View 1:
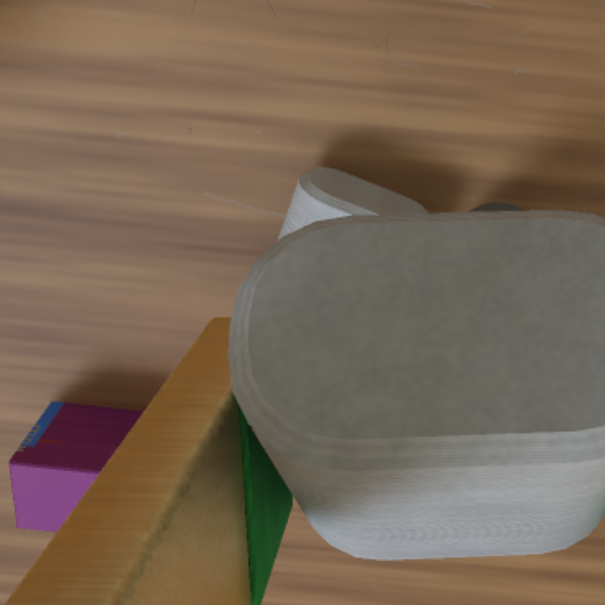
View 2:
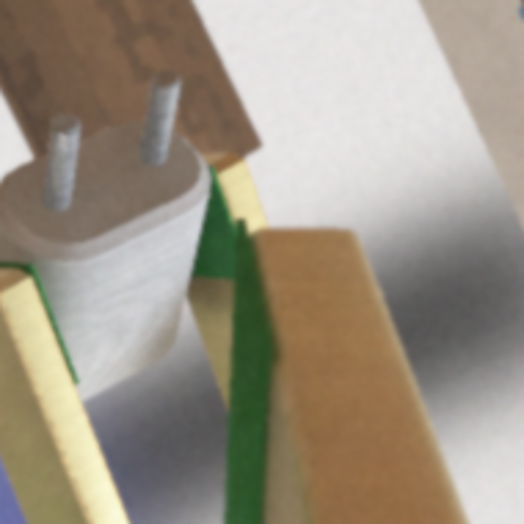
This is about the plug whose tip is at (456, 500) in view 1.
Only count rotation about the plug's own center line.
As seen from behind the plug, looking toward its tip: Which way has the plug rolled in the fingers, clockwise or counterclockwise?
Counterclockwise

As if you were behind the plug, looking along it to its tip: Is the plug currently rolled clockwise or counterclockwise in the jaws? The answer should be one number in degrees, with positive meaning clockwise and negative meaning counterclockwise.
-3
